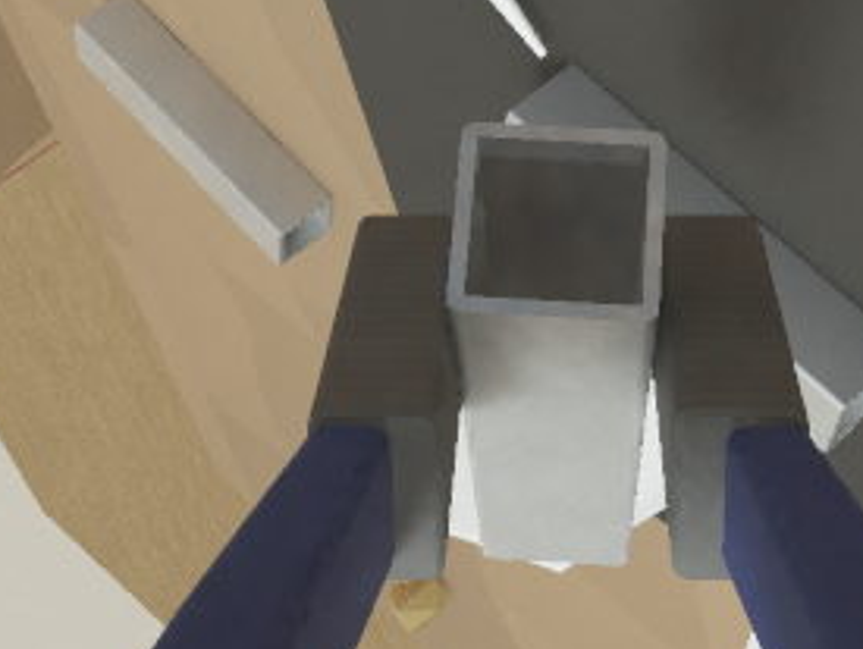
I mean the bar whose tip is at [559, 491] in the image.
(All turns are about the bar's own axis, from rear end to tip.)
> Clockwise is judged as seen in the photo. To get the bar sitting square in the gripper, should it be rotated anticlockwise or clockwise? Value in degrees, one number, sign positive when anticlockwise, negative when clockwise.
+4

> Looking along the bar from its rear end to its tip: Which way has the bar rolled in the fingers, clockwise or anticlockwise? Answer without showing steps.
Clockwise
